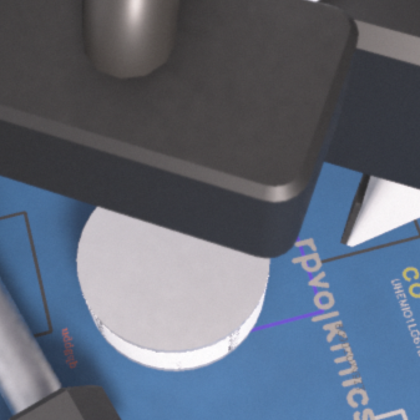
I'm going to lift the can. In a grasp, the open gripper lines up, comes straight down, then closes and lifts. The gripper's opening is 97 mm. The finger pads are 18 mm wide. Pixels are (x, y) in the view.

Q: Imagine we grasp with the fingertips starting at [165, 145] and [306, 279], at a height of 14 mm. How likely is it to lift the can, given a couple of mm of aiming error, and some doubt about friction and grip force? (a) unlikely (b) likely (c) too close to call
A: a
